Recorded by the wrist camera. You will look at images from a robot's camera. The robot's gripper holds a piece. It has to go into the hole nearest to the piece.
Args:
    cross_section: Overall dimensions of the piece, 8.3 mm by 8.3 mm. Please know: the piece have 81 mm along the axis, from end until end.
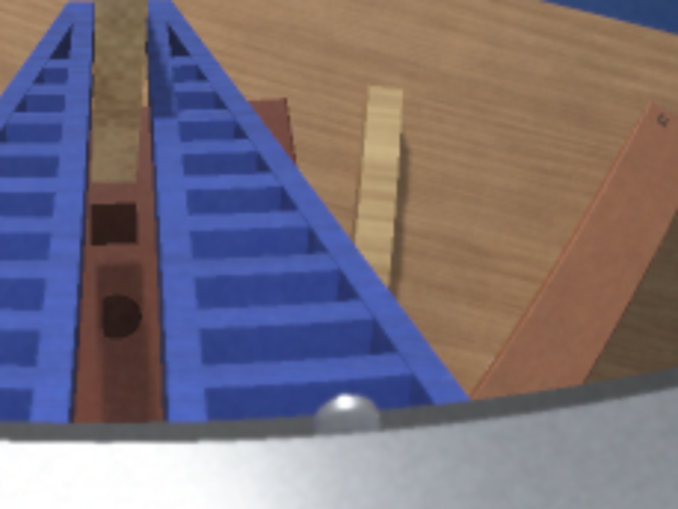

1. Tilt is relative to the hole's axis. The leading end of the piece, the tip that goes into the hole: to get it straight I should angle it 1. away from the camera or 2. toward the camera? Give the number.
1

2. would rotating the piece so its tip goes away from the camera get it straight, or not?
yes

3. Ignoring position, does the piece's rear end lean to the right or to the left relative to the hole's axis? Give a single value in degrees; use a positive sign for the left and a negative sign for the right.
-2

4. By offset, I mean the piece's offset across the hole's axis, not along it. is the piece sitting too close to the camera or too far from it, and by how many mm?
too far from the camera, 6.7 mm

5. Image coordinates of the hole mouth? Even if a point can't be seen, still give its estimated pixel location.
(113, 223)

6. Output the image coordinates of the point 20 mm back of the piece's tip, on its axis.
(116, 100)

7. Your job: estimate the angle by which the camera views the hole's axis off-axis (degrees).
27

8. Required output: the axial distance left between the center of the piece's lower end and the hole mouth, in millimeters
12.2

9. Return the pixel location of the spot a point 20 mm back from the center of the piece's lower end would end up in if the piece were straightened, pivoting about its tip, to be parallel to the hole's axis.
(113, 108)

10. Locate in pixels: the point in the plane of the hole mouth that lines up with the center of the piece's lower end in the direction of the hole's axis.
(114, 194)

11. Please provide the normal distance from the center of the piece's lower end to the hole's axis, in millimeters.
6.7
